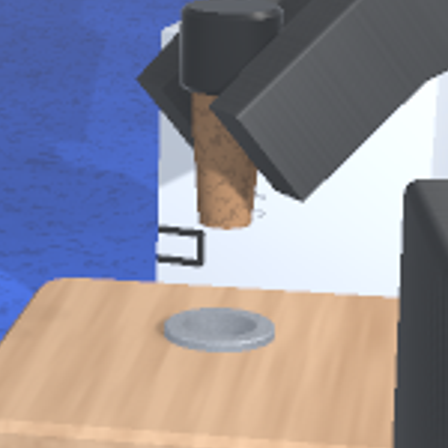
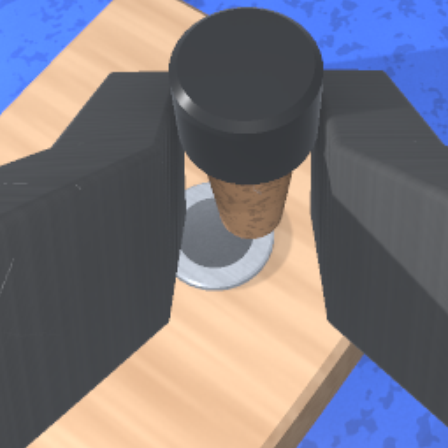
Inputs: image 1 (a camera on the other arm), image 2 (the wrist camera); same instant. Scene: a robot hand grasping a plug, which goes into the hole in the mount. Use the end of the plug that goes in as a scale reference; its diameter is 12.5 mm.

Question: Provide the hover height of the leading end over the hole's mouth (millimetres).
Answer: 17 mm

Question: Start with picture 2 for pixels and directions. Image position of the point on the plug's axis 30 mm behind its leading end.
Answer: (247, 101)

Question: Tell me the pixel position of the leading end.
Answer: (251, 210)

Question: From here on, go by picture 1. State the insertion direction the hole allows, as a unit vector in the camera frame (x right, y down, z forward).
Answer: [0.00, 0.92, 0.38]

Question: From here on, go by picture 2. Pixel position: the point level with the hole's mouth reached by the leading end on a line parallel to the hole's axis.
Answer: (252, 253)

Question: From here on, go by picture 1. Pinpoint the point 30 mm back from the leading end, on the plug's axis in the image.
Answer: (230, 52)

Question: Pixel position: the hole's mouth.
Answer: (219, 324)

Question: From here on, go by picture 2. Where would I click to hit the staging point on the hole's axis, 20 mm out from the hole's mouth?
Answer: (208, 176)

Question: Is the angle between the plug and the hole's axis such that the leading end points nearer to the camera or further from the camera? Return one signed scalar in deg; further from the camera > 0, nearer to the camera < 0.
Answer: 0

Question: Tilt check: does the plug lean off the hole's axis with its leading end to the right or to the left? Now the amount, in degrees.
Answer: 0 degrees

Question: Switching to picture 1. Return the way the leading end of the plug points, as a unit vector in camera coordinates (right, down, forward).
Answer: [0.00, 0.92, 0.38]

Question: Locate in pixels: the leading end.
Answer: (225, 221)

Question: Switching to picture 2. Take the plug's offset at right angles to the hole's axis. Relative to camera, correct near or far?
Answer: Far

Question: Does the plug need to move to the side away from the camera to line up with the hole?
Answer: Yes

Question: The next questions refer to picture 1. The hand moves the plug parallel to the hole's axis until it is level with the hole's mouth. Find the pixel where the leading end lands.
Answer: (222, 311)

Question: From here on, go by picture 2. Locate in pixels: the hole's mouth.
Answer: (215, 232)

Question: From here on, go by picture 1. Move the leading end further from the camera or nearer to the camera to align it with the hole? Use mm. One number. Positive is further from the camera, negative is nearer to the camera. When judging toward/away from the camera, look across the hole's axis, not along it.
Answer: -7
